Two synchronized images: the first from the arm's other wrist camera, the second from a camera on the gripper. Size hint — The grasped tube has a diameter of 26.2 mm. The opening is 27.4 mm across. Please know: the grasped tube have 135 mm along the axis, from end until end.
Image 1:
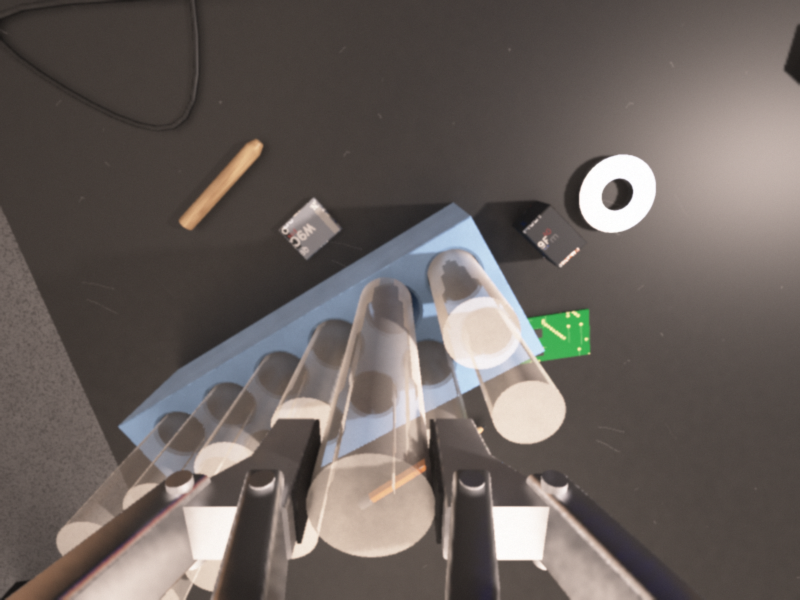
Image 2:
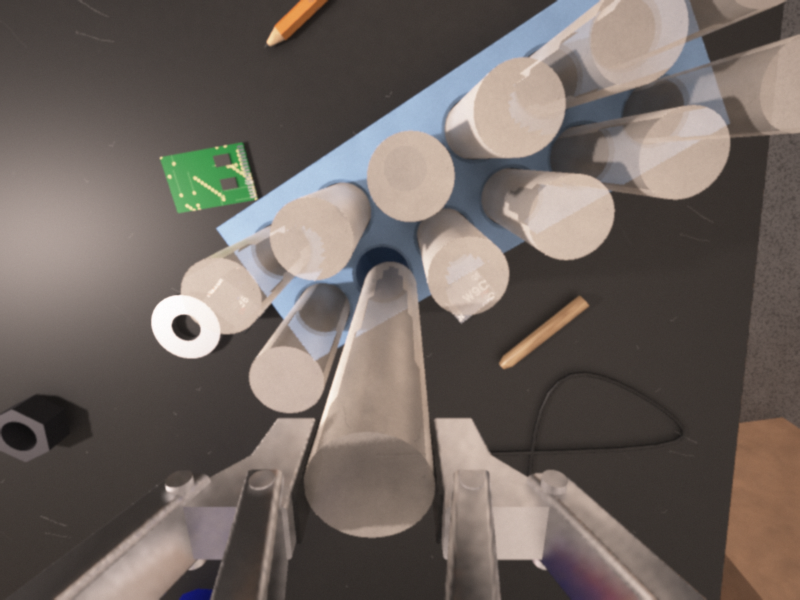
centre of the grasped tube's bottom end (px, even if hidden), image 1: [385, 301]
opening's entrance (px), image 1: [393, 311]
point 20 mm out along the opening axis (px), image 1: [393, 325]
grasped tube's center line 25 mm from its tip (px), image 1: [384, 318]
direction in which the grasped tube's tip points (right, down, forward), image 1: [-0.01, -0.31, 0.95]
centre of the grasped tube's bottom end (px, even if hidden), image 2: [390, 286]
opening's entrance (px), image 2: [382, 274]
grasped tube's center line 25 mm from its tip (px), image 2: [388, 303]
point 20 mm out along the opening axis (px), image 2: [380, 285]
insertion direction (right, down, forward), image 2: [0.00, -0.32, 0.95]
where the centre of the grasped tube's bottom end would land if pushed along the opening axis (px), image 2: [390, 285]
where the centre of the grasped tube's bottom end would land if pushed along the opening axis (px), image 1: [385, 300]
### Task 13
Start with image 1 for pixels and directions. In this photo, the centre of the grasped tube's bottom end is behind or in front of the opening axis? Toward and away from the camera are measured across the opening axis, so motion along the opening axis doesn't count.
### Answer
in front
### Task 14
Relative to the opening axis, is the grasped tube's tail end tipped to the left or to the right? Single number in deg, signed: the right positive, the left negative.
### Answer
1
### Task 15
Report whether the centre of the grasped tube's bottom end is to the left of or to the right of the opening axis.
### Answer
left
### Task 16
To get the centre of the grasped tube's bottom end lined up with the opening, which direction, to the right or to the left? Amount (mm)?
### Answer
5 mm right
